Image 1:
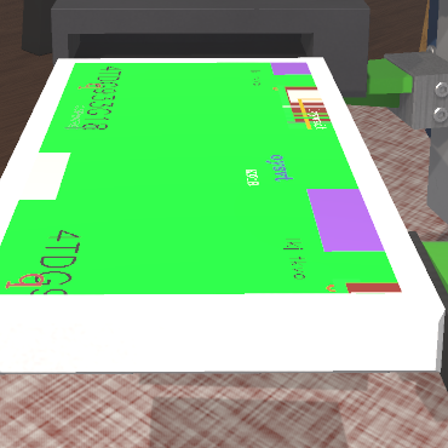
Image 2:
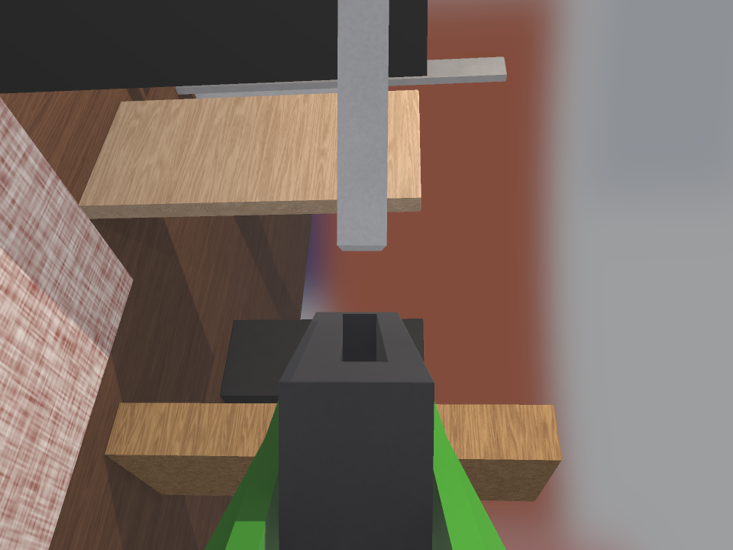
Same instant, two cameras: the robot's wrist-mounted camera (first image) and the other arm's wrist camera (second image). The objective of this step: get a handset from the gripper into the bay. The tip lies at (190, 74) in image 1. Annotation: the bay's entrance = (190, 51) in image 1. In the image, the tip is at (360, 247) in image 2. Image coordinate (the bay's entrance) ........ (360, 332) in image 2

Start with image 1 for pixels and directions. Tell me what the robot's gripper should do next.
It's lined up and straight, so guide it straight in.
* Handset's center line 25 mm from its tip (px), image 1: (190, 108)
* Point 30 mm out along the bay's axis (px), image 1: (190, 86)
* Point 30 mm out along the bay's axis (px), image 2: (361, 209)
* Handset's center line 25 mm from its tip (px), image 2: (361, 142)
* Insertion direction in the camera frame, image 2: [-0.01, 1.00, 0.06]
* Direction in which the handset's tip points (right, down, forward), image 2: [-0.01, 1.00, 0.06]
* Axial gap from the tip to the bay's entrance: 21 mm
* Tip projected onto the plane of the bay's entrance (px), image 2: (360, 332)
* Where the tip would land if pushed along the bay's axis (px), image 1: (190, 51)
